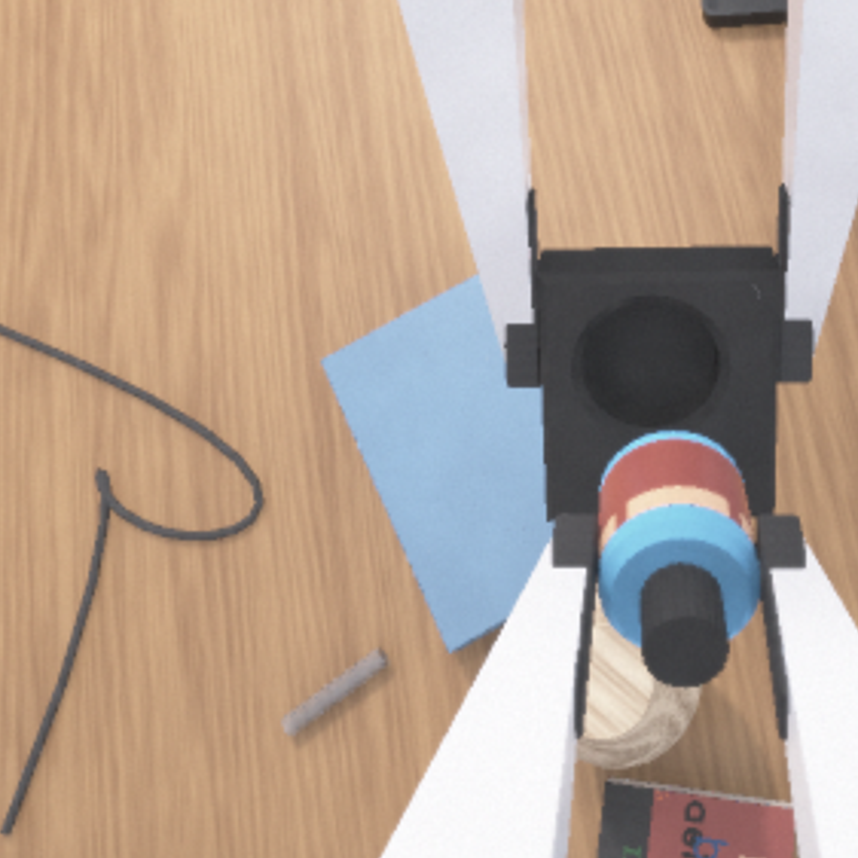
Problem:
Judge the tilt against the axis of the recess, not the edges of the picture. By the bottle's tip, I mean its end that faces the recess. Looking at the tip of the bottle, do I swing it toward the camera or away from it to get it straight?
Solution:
Away
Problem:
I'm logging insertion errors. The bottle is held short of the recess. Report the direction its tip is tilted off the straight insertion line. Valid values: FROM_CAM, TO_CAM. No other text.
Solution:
TO_CAM
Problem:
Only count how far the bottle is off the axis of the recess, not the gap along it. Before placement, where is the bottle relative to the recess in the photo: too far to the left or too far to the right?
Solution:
It's too far to the right.
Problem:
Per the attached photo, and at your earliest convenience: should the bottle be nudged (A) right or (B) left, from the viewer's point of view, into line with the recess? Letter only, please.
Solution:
B
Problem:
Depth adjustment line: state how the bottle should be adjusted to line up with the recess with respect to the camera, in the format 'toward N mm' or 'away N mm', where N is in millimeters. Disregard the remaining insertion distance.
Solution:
toward 11 mm
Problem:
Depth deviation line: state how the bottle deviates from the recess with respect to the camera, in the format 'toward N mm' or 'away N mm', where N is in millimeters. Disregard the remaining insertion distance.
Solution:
away 11 mm
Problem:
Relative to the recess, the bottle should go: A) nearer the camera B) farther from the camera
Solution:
A
